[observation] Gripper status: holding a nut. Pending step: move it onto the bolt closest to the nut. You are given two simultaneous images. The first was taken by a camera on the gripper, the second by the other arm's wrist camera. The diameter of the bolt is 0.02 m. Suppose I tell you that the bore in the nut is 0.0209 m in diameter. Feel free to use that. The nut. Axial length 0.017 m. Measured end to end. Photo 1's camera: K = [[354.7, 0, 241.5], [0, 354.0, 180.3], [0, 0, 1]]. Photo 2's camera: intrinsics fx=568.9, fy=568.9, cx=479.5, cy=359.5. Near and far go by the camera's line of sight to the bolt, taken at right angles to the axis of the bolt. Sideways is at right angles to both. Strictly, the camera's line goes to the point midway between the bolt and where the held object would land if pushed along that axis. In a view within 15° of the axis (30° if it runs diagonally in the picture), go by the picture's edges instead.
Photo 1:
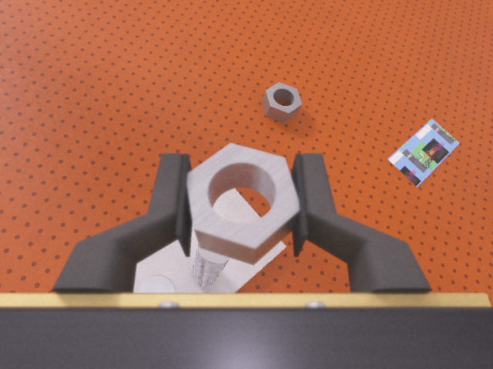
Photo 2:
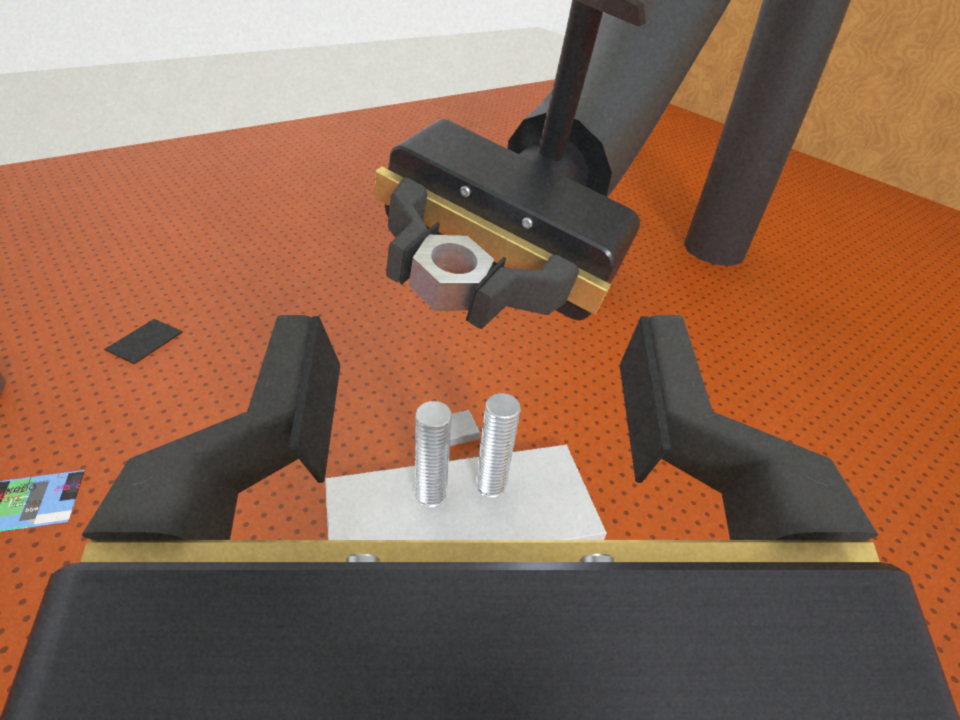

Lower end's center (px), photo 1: (241, 214)
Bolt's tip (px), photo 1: (216, 246)
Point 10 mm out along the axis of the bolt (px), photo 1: (218, 241)
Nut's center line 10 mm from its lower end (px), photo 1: (241, 201)
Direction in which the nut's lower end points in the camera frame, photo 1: [0.00, 0.49, 0.87]
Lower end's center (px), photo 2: (448, 286)
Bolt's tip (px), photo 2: (433, 413)
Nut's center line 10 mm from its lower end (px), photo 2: (451, 270)
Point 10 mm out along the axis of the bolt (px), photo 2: (434, 400)
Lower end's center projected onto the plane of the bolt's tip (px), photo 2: (442, 402)
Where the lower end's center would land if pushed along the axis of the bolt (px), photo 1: (216, 263)

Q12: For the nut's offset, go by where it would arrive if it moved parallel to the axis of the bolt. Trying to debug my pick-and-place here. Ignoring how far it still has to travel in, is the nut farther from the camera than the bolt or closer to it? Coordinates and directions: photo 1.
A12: Closer

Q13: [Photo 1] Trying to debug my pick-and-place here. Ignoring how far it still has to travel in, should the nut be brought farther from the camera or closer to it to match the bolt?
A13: Farther

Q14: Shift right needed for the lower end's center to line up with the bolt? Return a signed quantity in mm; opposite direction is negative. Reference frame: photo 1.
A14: -4.1

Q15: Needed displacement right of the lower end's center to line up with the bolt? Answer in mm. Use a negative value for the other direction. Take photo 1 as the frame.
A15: -4.1

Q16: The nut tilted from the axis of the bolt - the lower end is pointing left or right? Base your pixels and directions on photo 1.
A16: Right

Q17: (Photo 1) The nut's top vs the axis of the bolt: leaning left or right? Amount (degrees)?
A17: 10.8° left
